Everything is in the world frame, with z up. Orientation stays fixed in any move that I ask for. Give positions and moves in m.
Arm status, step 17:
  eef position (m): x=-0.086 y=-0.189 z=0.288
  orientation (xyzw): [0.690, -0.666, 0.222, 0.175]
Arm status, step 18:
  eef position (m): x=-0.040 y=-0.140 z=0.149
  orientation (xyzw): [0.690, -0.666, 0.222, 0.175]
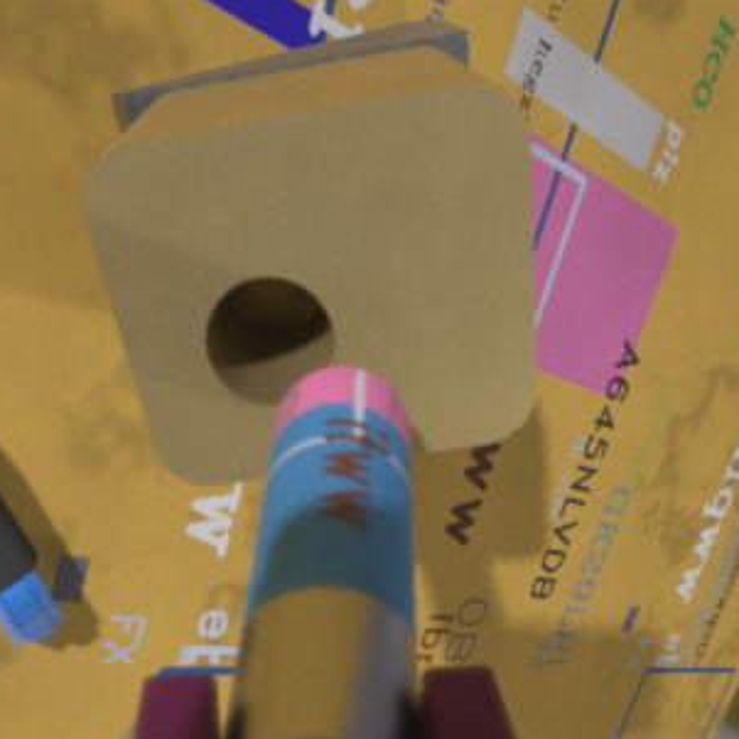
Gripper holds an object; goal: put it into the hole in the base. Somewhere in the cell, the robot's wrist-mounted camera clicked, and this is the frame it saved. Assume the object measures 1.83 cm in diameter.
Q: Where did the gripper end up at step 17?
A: x=-0.086 y=-0.189 z=0.288
